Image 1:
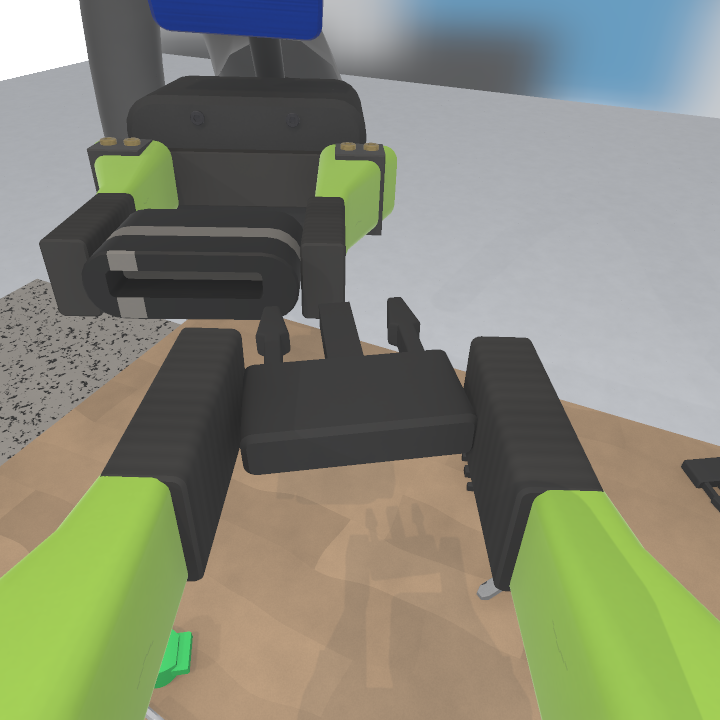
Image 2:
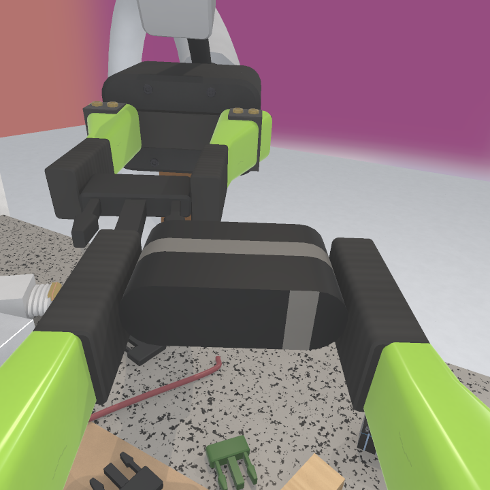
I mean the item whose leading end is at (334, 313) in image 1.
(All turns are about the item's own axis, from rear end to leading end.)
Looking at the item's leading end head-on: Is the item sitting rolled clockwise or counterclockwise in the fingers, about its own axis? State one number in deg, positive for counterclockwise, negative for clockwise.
-2
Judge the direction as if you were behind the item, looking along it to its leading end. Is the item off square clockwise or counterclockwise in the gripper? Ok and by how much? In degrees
2° counterclockwise
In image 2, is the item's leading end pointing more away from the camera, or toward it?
toward
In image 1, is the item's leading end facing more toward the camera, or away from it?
away
